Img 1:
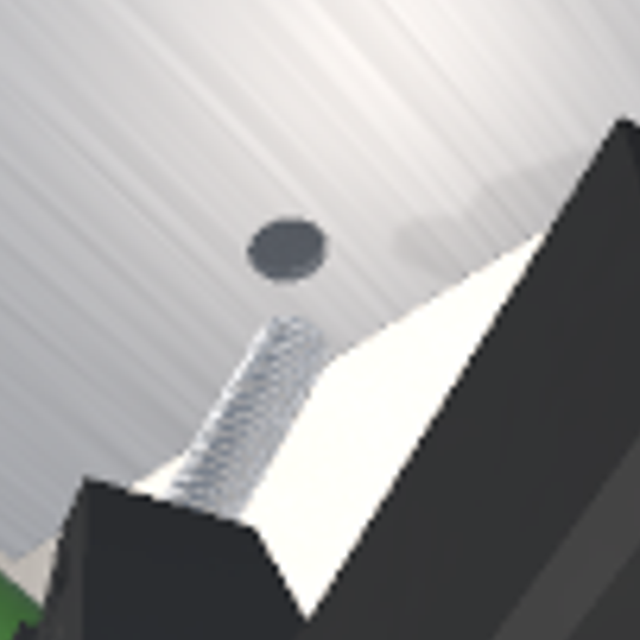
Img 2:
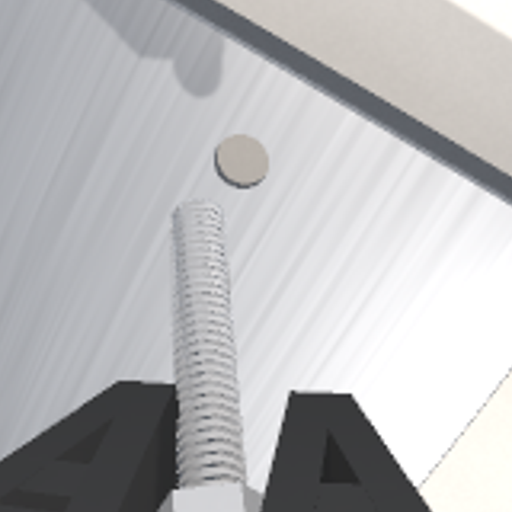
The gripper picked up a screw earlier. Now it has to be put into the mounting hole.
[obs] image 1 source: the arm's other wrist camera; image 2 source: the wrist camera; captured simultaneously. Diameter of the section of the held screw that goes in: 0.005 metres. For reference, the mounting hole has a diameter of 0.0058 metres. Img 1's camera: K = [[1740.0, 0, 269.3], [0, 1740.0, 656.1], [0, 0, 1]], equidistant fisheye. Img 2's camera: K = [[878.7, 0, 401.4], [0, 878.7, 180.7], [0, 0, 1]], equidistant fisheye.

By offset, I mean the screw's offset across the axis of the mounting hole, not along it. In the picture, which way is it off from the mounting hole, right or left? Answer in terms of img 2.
left

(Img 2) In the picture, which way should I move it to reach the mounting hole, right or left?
right

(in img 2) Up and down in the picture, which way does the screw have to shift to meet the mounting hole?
Up

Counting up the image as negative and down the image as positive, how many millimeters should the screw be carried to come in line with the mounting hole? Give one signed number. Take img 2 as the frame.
-1.3 mm

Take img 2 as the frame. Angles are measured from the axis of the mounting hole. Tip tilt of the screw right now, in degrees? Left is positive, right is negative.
+12°

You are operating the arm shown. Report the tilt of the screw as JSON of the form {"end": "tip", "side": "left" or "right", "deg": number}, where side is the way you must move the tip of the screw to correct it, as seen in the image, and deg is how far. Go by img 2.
{"end": "tip", "side": "right", "deg": 12}

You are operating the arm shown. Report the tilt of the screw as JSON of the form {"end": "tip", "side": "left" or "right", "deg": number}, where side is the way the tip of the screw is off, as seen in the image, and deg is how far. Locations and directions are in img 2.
{"end": "tip", "side": "left", "deg": 12}

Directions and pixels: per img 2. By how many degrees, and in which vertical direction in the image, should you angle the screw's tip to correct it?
23° down

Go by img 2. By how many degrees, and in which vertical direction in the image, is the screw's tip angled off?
23° up

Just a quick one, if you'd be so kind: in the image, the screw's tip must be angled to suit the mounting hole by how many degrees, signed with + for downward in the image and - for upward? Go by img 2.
+23°
